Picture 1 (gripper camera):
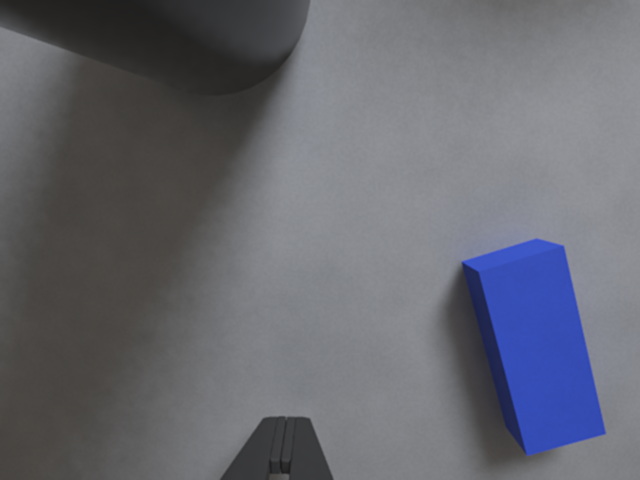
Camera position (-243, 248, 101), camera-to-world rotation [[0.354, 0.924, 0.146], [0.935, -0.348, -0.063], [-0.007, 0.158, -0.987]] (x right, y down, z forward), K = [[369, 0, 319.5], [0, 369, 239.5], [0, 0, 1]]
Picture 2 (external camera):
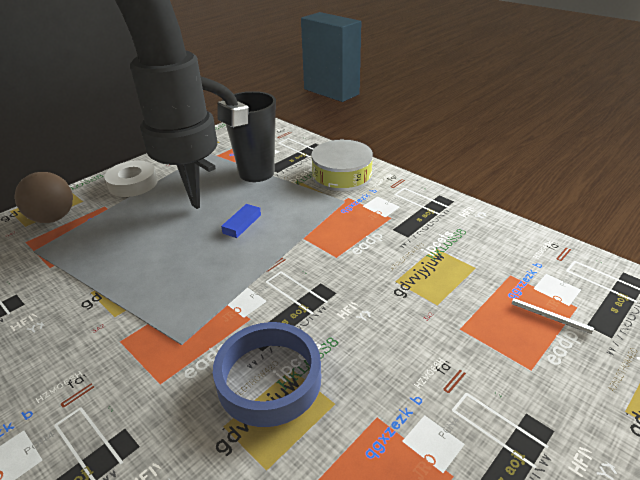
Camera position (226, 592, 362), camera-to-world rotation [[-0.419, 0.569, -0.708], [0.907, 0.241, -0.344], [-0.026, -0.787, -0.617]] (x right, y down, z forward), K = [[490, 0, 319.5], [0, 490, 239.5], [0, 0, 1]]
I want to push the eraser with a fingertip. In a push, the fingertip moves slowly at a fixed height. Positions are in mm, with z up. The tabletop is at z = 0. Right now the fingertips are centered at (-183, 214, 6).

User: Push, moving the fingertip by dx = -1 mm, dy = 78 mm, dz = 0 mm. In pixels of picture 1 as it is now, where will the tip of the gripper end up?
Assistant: (553, 326)

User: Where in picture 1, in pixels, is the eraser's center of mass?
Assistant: (531, 345)

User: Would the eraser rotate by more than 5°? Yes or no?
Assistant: Yes
